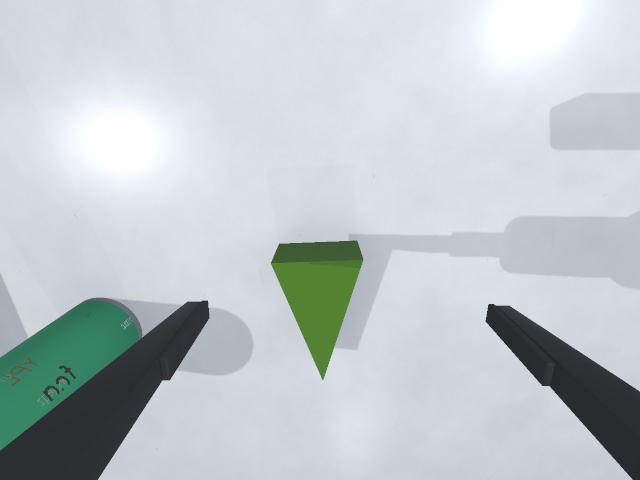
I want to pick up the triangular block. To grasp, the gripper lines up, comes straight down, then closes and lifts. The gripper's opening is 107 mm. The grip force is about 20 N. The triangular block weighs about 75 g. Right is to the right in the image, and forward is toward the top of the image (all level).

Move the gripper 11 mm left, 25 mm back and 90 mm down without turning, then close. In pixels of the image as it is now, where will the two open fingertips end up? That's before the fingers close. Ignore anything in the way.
[239, 277] and [401, 279]

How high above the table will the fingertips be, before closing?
13 mm

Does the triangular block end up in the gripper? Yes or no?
Yes

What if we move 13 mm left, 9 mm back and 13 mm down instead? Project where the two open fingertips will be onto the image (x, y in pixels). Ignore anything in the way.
[191, 313] and [440, 317]

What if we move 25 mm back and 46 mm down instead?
[241, 310] and [440, 312]
